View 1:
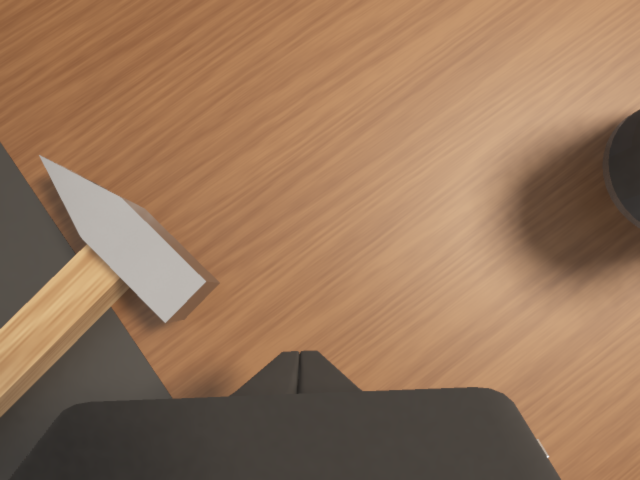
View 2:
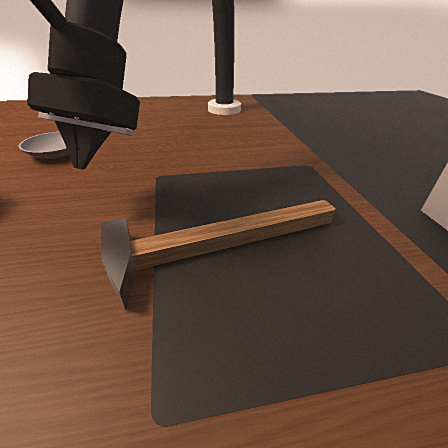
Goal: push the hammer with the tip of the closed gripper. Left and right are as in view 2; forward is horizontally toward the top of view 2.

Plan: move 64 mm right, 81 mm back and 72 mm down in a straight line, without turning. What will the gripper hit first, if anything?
The hammer
